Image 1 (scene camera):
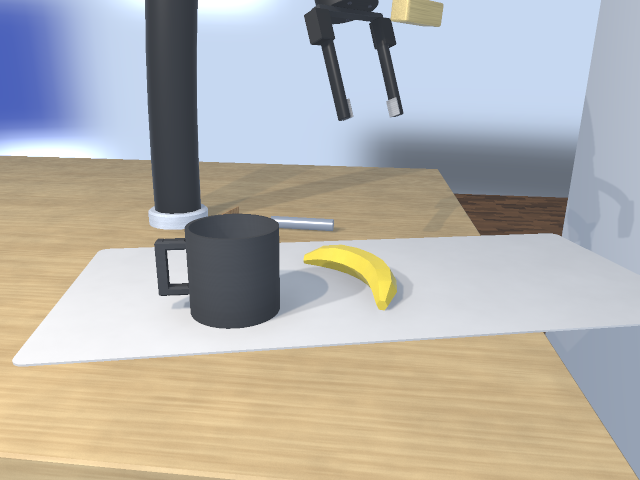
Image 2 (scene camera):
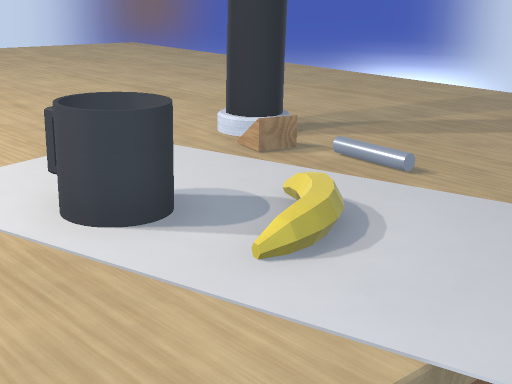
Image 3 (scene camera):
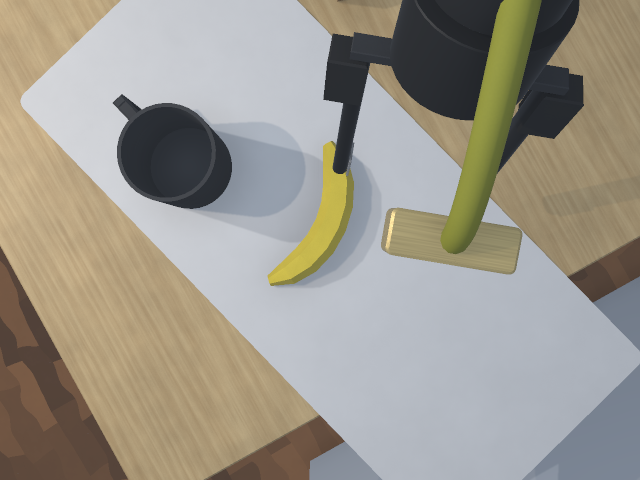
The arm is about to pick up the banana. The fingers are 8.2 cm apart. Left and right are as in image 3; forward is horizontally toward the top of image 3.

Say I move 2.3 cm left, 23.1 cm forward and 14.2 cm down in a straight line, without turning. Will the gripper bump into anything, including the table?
No.
